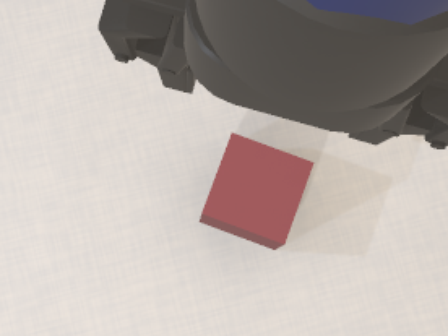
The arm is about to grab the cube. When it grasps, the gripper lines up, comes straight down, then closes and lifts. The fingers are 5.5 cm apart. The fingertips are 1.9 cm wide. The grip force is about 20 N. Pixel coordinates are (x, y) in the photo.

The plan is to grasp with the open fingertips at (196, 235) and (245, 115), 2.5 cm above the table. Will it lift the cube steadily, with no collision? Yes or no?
Yes
